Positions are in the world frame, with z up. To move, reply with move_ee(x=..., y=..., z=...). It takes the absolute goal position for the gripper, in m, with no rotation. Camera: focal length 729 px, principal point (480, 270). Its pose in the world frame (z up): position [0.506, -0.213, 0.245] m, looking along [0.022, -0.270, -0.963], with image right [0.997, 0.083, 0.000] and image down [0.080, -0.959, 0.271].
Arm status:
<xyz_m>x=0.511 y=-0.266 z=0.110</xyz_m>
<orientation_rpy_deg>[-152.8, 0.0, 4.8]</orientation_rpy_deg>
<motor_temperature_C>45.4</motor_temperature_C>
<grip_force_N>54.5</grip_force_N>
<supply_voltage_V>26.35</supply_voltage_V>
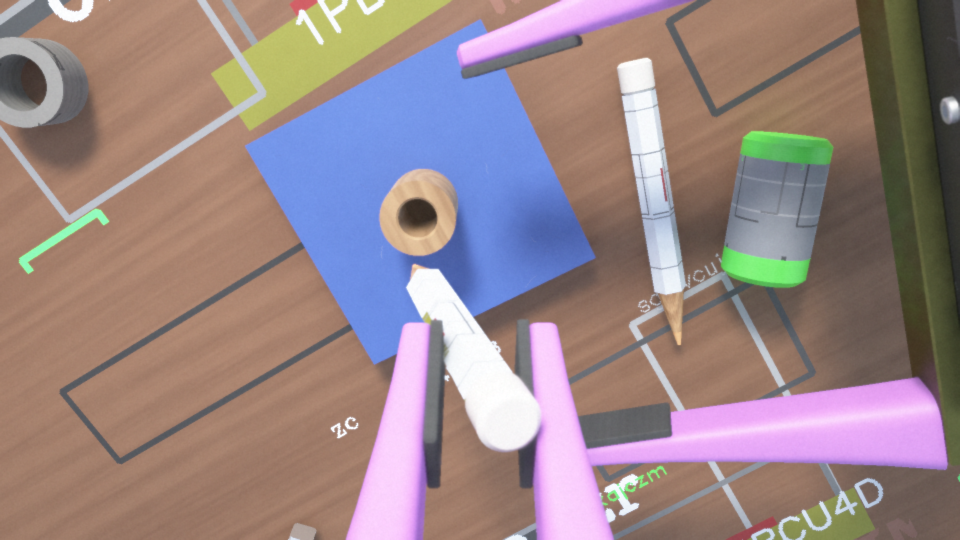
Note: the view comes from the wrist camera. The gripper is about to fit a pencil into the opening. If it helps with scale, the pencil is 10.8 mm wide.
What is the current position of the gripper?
x=0.511 y=-0.266 z=0.110

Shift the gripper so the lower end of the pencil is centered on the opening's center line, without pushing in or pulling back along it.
move_ee(x=0.510, y=-0.254, z=0.110)
